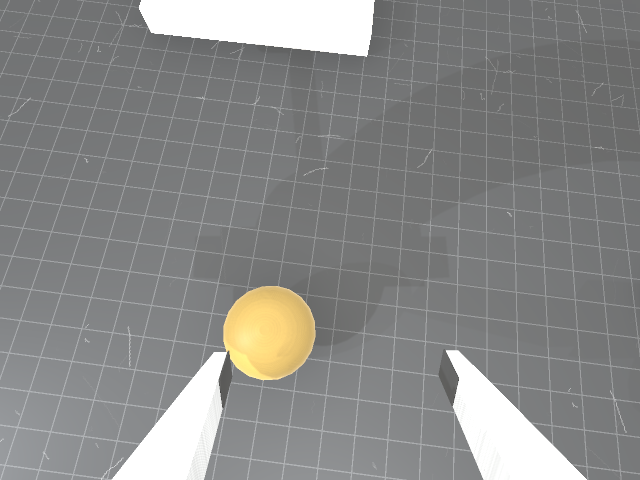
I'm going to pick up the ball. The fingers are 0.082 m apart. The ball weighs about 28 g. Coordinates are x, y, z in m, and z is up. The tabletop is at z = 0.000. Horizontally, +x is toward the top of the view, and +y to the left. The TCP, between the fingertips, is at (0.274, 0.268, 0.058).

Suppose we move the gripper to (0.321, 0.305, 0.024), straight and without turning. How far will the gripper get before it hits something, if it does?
All the way
